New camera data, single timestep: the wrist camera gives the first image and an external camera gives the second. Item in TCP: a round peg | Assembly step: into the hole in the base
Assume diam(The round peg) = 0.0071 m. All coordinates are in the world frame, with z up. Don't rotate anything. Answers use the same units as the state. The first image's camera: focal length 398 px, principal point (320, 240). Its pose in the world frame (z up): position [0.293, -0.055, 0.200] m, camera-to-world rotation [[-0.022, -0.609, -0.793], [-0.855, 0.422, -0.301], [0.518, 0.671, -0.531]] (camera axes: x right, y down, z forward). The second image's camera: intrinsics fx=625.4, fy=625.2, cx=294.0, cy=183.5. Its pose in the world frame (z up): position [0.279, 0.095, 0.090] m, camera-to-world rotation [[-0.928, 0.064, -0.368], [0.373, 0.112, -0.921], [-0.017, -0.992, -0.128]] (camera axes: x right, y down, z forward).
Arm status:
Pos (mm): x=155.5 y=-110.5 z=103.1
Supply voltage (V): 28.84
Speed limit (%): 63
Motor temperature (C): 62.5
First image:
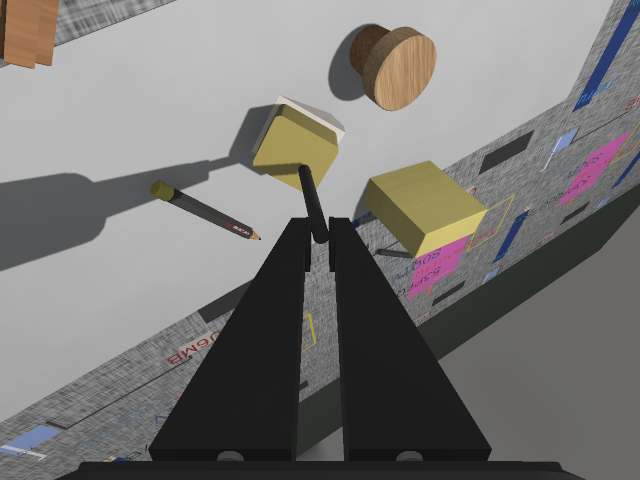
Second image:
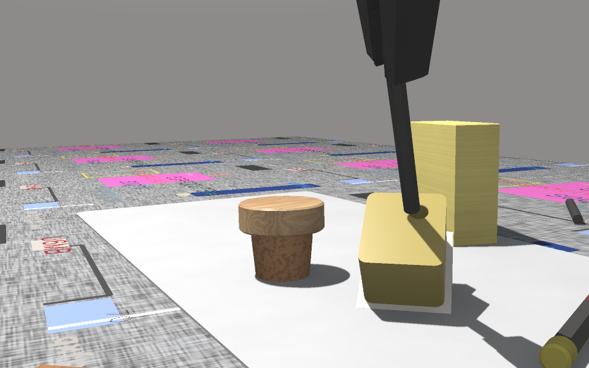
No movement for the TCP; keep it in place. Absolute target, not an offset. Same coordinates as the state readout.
x=155.5 y=-110.5 z=103.1
